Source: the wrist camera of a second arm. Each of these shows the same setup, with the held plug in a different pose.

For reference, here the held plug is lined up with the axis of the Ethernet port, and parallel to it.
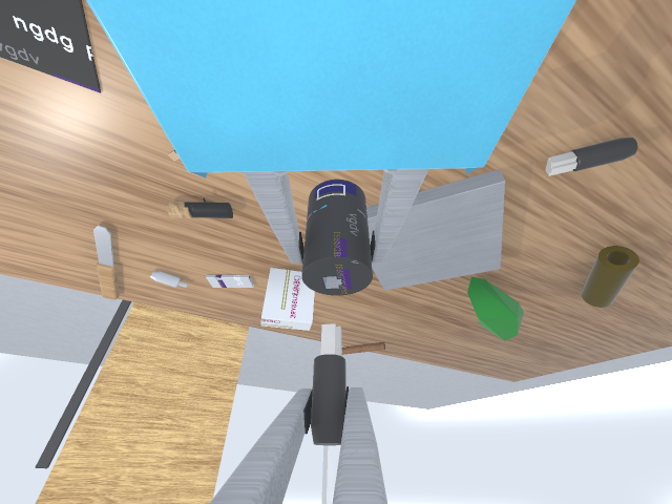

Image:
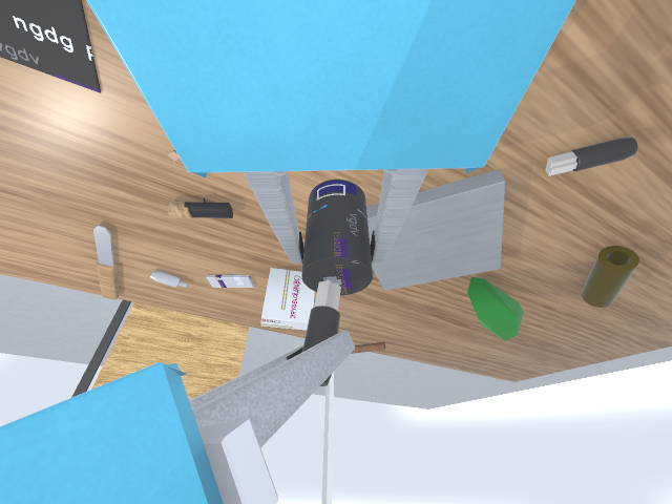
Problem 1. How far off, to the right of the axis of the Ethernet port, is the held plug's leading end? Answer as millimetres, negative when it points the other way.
0

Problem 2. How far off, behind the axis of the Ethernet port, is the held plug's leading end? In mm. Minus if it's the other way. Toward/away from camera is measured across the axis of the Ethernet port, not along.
-5

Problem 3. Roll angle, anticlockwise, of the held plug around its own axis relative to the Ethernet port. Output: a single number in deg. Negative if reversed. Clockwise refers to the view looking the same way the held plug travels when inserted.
23

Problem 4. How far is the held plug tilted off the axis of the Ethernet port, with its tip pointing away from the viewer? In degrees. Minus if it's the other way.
-1

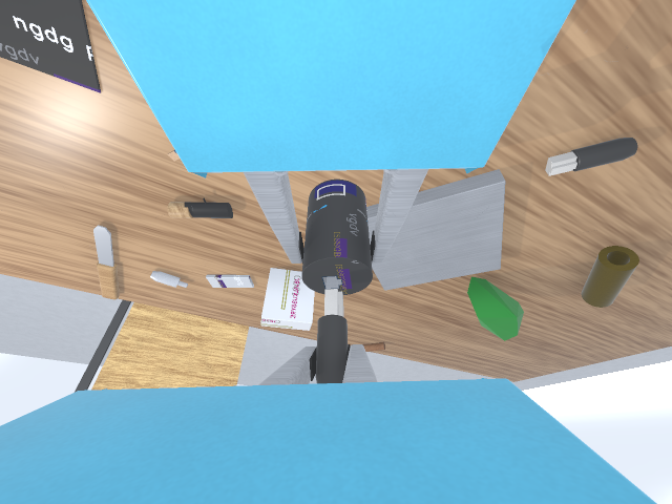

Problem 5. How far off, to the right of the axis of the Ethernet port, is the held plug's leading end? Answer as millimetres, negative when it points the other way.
1

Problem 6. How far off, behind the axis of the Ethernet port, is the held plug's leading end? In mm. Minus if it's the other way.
-1

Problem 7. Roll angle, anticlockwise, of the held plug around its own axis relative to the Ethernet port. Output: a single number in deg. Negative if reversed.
0

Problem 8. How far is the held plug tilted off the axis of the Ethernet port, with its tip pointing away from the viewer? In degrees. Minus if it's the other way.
-1

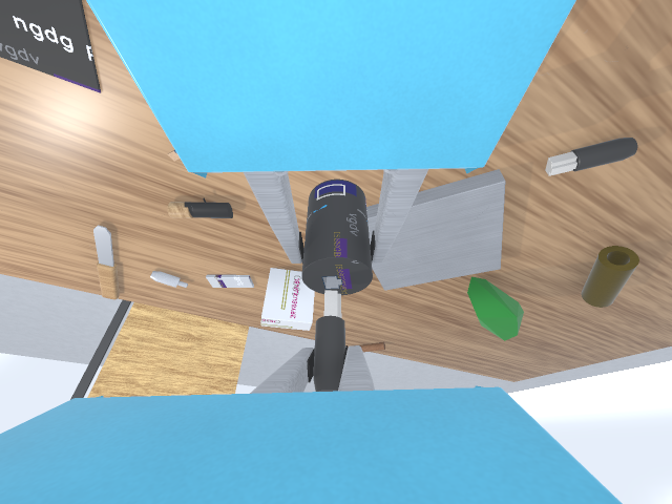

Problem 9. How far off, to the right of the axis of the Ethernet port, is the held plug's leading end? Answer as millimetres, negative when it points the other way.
0

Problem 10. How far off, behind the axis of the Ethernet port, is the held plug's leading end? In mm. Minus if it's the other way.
0

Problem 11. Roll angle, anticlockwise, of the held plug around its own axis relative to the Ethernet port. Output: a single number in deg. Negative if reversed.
-9

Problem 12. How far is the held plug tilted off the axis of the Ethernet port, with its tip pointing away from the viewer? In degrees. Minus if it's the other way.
0
